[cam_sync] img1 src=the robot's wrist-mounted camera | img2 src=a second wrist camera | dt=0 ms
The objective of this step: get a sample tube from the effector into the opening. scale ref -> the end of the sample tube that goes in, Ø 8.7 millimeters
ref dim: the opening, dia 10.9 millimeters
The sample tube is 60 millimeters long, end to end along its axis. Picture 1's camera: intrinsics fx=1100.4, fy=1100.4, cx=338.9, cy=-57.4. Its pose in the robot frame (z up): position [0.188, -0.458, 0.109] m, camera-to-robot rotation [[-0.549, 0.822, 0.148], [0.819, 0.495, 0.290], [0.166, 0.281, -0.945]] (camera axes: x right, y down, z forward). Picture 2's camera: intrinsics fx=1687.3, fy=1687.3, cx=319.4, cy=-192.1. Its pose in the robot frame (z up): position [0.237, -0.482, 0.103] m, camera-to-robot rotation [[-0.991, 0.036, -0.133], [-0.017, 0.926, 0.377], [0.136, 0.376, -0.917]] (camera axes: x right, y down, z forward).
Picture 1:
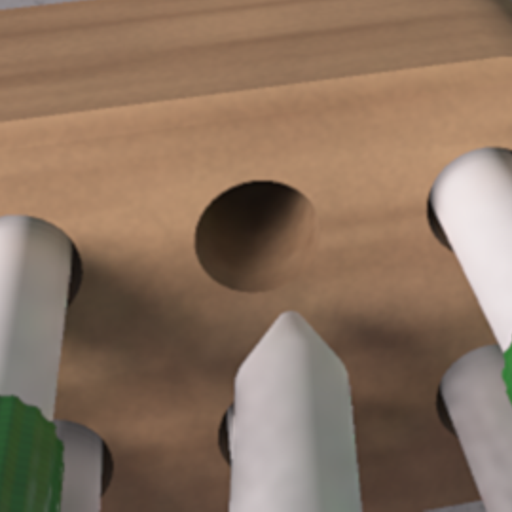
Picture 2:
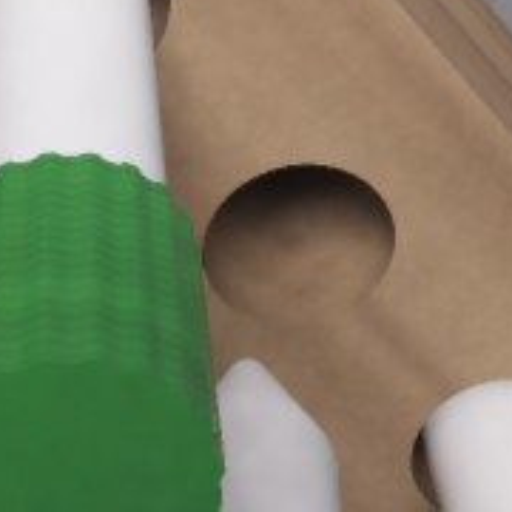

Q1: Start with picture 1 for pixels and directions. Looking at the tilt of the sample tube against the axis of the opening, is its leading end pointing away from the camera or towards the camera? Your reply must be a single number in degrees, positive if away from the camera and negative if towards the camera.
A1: 0

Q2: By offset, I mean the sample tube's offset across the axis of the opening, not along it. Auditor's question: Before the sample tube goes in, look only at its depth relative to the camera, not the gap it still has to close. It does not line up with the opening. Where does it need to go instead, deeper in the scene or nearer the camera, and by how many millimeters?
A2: Nearer the camera, 5.7 mm

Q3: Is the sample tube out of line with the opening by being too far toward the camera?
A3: No

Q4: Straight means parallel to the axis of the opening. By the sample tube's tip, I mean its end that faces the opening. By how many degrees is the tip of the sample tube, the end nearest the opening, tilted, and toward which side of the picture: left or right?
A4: 6° to the right

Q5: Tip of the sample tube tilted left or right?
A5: Right
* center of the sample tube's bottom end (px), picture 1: [290, 322]
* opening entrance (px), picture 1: [258, 237]
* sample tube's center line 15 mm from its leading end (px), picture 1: [294, 458]
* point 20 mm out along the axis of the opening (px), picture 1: [286, 393]
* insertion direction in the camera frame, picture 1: [-0.17, -0.28, 0.95]
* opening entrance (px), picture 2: [299, 246]
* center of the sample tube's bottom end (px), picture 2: [247, 376]
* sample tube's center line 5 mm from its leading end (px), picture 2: [248, 437]
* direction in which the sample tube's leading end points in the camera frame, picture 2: [-0.06, -0.31, 0.95]
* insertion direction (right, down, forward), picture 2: [-0.14, -0.38, 0.92]
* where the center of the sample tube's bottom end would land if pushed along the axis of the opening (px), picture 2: [239, 321]
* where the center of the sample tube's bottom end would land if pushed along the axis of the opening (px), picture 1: [284, 290]

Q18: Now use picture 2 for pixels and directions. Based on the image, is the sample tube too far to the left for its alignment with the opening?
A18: Yes

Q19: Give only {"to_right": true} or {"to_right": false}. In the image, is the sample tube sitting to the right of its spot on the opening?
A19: {"to_right": false}
